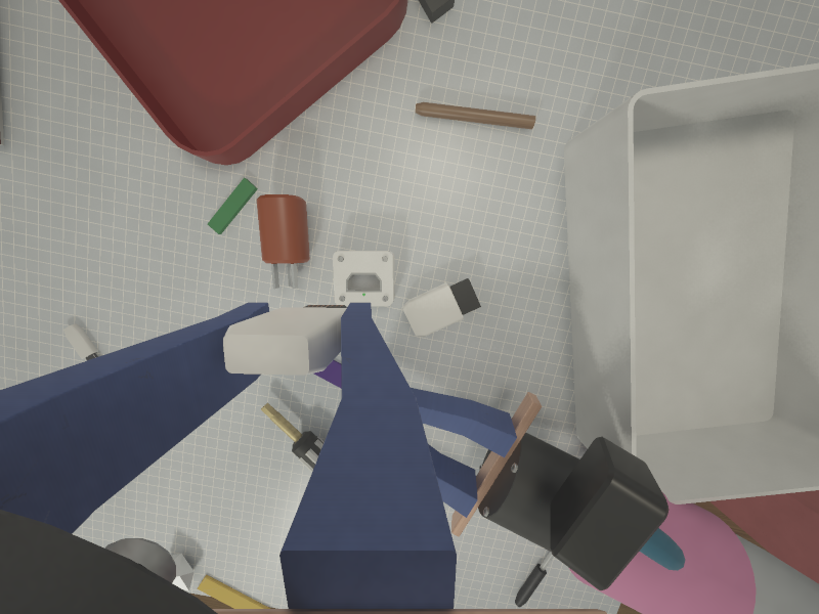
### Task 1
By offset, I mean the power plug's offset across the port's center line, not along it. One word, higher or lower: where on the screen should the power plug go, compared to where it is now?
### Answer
higher
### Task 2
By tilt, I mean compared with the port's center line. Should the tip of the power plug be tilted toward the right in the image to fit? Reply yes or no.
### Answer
no
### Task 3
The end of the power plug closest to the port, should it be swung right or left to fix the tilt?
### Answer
It should be swung left.
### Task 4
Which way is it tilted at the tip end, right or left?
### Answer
right
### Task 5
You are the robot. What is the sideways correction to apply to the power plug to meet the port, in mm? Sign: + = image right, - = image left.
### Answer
+1.8 mm
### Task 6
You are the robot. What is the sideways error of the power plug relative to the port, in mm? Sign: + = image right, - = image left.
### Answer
-1.8 mm
